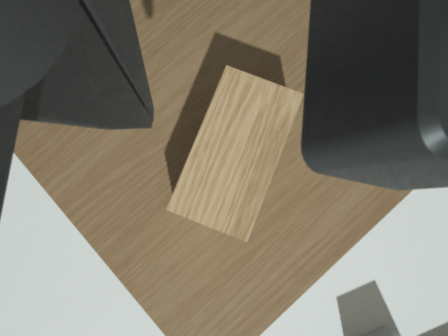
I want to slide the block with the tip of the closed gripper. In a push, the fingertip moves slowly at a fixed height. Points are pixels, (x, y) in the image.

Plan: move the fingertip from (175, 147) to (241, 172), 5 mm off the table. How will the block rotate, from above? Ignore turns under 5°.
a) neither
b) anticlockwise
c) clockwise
b
